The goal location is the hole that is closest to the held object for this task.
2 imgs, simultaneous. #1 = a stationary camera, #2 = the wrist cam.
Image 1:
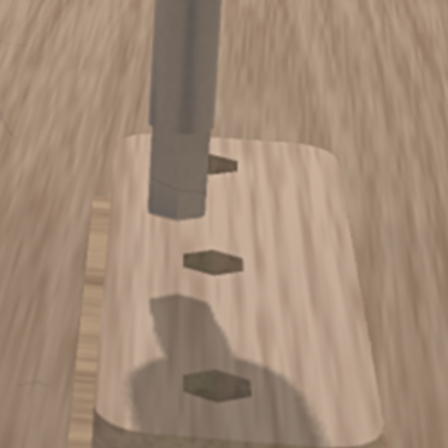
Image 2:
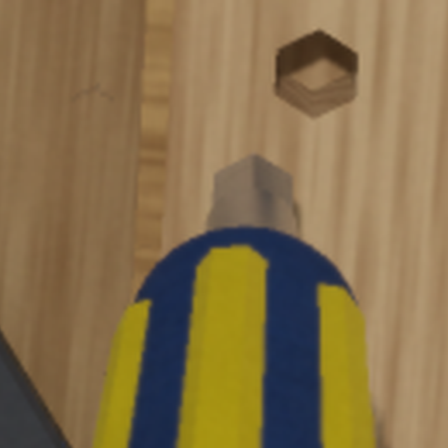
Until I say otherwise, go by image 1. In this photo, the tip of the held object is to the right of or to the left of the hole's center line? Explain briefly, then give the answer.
Tip at [175, 211], hole at [213, 262]
Gap along the axis ≈ 8.7 mm
Pushed straight in, it lands at [170, 286]
Its miss has a component of 40.6 px to the left
Scale that way ≈ 9.12 px/mm
Offset = 40.6 / 9.12 = 4.5 mm
So: Left
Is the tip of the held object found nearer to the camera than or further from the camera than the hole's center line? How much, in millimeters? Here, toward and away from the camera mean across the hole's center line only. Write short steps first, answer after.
Image 1: tip at [175, 211], hole at [213, 262]
Image 2: tip at [252, 193], hole at [316, 74]
Let g be the gap along the axis, d the offset away from image 1's camera, and s the offset to the right in image 1
s ≈ -4.4 mm
In image 1 it looks 5.1 mm out along the axis: 0.93 g + 0.38 d = 5.1
In image 2 it looks 9.3 mm out along the axis: 0.27 g - 0.95 d + 0.13 s = 9.3
Solving: g = 8.7 mm, d = -7.9 mm
So: Nearer, 7.9 mm
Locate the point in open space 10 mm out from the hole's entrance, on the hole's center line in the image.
[219, 178]
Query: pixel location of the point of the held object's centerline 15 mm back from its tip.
[183, 78]
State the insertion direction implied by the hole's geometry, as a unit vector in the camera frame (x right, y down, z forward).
[-0.04, 0.96, 0.27]
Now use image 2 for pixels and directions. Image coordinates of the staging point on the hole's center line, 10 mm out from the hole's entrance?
[317, 109]
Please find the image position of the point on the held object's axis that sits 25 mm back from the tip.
[247, 296]
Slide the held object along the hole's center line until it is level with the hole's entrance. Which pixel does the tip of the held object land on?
[253, 160]
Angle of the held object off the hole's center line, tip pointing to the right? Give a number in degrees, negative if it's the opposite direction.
0
